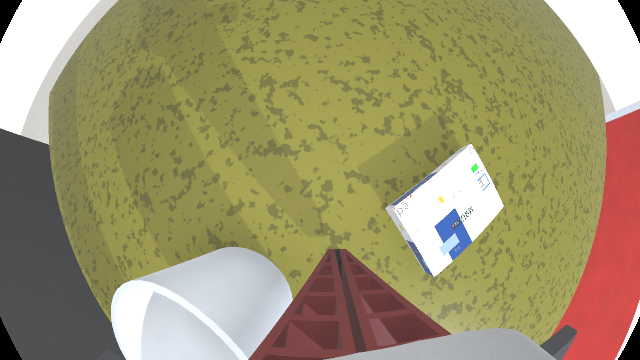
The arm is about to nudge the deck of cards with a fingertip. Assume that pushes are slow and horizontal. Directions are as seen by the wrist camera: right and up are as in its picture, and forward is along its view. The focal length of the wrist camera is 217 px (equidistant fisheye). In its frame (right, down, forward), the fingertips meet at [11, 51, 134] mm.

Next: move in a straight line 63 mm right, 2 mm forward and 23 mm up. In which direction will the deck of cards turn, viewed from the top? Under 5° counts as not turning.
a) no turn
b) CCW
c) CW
a

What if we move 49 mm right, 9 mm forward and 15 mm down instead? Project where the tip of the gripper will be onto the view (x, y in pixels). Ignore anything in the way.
[400, 269]

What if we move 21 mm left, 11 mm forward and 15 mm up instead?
[305, 232]

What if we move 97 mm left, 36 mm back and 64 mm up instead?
[164, 156]
